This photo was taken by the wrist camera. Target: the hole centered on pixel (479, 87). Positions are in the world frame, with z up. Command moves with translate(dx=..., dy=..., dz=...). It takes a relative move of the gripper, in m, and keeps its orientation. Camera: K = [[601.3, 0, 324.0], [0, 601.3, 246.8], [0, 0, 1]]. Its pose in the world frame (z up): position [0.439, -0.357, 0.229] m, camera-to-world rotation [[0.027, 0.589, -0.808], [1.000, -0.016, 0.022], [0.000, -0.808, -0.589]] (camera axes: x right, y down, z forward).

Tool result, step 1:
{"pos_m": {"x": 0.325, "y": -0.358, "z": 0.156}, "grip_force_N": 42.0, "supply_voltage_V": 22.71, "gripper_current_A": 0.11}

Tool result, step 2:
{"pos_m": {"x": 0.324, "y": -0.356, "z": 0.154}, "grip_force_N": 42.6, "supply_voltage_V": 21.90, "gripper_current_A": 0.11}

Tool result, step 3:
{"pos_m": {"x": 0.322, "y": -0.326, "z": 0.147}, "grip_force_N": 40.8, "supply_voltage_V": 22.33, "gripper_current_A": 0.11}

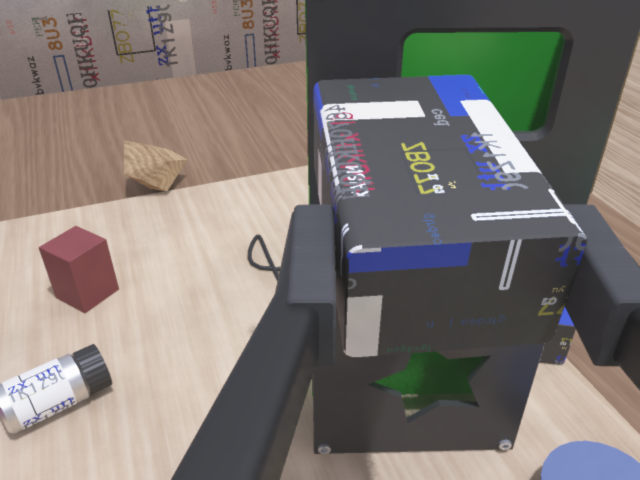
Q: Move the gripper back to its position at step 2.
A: translate(dx=0.002, dy=-0.030, dz=0.007)
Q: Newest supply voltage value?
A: 22.33 V
